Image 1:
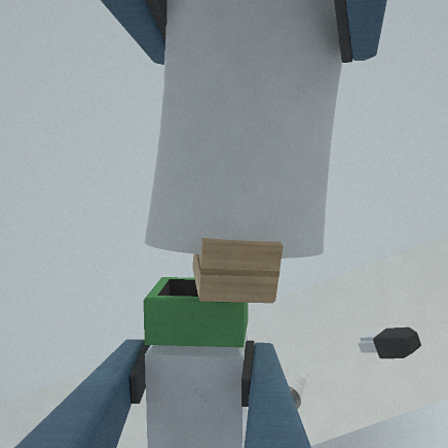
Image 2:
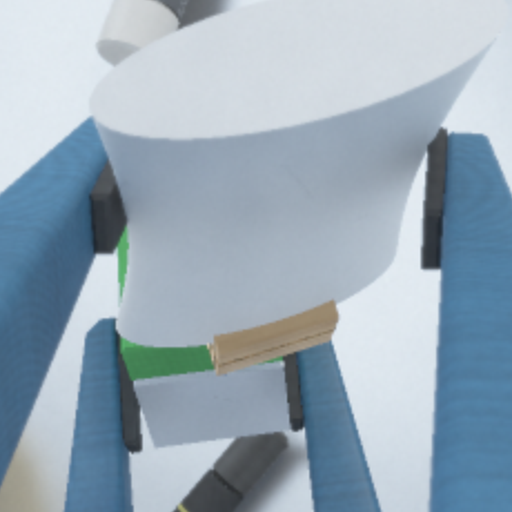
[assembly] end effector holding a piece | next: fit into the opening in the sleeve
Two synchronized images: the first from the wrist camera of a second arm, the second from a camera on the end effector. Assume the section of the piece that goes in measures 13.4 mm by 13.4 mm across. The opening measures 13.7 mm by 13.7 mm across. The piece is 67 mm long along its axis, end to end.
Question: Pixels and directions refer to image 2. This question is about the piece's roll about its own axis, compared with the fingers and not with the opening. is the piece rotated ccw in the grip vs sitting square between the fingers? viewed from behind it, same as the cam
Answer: yes
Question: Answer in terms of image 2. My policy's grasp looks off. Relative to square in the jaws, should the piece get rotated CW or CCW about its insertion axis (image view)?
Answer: CW
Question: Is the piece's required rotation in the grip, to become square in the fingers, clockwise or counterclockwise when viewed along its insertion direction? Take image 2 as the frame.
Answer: Clockwise
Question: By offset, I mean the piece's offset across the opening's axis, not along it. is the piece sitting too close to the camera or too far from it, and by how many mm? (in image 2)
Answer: too close to the camera, 6.6 mm
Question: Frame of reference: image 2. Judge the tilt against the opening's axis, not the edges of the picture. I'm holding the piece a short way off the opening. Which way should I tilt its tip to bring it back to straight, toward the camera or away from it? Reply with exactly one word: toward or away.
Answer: toward
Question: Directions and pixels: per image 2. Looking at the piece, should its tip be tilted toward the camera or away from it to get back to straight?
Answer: toward
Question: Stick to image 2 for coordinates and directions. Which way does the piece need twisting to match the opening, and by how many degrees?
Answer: Clockwise, 12°
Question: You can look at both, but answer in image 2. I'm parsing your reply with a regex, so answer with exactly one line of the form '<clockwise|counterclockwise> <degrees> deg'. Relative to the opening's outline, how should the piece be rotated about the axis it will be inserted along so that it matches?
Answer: clockwise 12 deg
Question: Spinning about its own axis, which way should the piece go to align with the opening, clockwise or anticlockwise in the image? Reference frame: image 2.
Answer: It should go clockwise.
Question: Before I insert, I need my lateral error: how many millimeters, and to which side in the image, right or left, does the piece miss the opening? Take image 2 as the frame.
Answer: 6.1 mm, right
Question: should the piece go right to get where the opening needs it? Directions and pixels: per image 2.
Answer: no
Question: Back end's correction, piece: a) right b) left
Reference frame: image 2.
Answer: b
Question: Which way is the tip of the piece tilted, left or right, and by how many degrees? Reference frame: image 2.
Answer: Left, 5 degrees
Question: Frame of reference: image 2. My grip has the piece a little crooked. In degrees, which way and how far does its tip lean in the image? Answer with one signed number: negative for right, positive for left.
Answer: 5°
